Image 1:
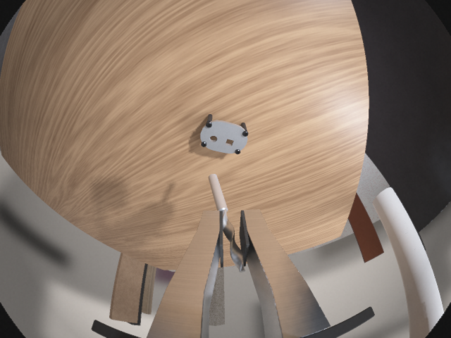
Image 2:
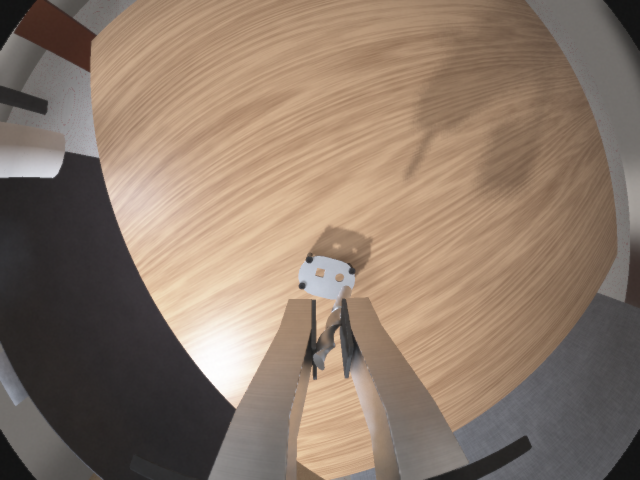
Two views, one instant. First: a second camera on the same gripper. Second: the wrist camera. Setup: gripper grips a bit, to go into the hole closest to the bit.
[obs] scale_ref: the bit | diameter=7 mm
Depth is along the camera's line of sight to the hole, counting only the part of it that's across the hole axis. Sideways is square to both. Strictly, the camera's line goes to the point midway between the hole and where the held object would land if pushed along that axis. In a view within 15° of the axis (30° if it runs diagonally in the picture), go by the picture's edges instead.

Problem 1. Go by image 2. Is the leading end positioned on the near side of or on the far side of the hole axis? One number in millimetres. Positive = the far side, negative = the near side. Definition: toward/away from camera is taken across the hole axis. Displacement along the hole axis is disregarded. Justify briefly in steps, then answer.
Image 2: leading end at (346, 290), hole at (339, 277)
Image 1: leading end at (212, 176), hole at (213, 139)
Let g be the gap along the axis, d the offset away from image 2's camera, and s the offset to the right in image 2
s ≈ 1.2 mm
In image 2 it looks 8.8 mm out along the axis: 0.3 g + 0.95 d - 0.01 s = 8.8
In image 1 it looks 29.0 mm out along the axis: 0.54 g - 0.76 d + 0.37 s = 29.0
Solving: g = 45.6 mm, d = -5.1 mm
Answer: -5.1
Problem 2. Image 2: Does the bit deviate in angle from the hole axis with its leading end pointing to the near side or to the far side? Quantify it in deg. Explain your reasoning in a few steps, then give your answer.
Leading end at (346, 290)
50 mm back along its center line: (332, 329)
If it were straight, that would be at (361, 330)
The difference has a component of 9.0 px to the near side
At about 2.04 px/mm, that's 9.0 / 2.04 = 4.4 mm
Its tail end leans asin(4.4 / 50) = 5° that way, so its leading end points to the far side
Answer: 5° to the far side
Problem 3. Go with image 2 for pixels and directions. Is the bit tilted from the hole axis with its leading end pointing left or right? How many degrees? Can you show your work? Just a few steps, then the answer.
Leading end at (346, 290)
50 mm back along its center line: (332, 329)
If it were straight, that would be at (361, 330)
The difference has a component of 27.2 px left
At about 2.42 px/mm, that's 27.2 / 2.42 = 11.2 mm
Its tail end leans asin(11.2 / 50) = 13° that way, so its leading end points right
Answer: 13° right
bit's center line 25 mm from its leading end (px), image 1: (220, 202)
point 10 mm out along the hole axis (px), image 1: (213, 144)
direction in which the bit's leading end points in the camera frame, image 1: [-0.26, -0.67, 0.70]
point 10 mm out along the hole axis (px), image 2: (341, 281)
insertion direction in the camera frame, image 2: [-0.02, -0.12, 0.99]
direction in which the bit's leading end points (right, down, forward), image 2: [0.22, -0.12, 0.97]
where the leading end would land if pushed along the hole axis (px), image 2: (339, 271)
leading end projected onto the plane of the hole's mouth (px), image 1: (214, 143)
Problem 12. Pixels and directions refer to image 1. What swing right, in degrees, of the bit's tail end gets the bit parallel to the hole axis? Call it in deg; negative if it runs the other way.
-14
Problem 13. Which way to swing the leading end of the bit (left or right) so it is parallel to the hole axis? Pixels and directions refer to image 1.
right
